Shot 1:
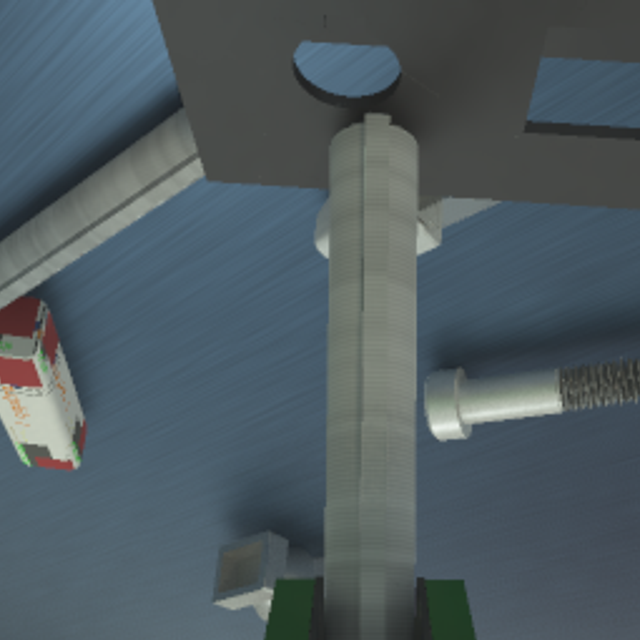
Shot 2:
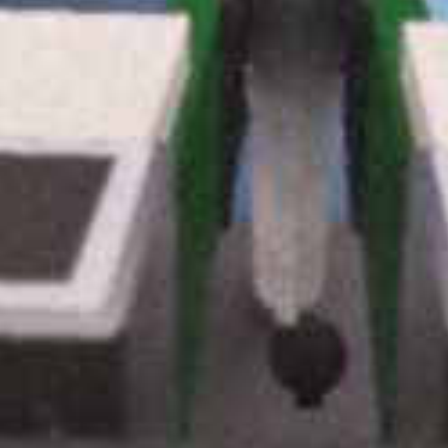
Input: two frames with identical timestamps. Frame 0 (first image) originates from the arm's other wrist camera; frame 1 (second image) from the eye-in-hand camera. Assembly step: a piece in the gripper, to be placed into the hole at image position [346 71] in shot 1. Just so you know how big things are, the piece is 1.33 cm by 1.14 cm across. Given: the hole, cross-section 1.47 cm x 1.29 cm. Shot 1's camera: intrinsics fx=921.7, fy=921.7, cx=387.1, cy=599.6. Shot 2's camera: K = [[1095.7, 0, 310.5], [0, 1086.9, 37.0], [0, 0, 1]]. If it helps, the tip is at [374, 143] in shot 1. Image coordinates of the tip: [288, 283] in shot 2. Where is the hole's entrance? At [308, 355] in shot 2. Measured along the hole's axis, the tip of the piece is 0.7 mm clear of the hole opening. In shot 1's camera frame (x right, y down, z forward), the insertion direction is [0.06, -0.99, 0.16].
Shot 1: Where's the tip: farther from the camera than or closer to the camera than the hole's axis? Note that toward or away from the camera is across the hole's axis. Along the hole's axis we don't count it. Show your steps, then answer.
Shot 1: tip at [374, 143], hole at [346, 71]
Shot 2: tip at [288, 283], hole at [308, 355]
Let g be the gap along the axis, d the offset away from shot 1's camera, and s the offset to the right in shot 1
s ≈ 4.1 mm
In shot 1 it looks 7.8 mm out along the axis: 0.78 g + 0.62 d - 0.01 s = 7.8
In shot 2 it looks 10.4 mm out along the axis: 0.31 g + 0.93 d - 0.18 s = 10.4
Solving: g = 0.7 mm, d = 11.7 mm
Final answer: farther
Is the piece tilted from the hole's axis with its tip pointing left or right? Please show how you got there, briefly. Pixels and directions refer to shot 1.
Tip at [374, 143]
50 mm back along its center line: [370, 522]
If it were straight, that would be at [347, 513]
The difference has a component of 25.0 px right
At about 8.0 px/mm, that's 25.0 / 8.0 = 3.1 mm
Its tail end leans asin(3.1 / 50) = 4° that way, so its tip points left
Final answer: left
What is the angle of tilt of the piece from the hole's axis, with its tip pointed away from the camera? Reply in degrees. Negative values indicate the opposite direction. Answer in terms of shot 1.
-5
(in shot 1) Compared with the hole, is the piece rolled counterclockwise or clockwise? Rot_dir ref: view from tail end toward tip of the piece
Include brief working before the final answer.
Across its tip, its midline runs from [336, 141] to [412, 145]
Matched to the hole, that would run from [336, 143] to [412, 144]
So it's rolled about 4° clockwise
Final answer: clockwise
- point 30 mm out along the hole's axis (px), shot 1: [327, 308]
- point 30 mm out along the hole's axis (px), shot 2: [326, 287]
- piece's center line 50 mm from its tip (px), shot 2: [293, 107]
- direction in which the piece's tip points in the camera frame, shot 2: [-0.03, 0.64, 0.77]
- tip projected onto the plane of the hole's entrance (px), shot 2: [288, 284]
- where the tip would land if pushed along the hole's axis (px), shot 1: [374, 138]
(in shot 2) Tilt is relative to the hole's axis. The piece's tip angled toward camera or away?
toward
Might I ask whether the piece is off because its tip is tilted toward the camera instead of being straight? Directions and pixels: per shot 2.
Yes
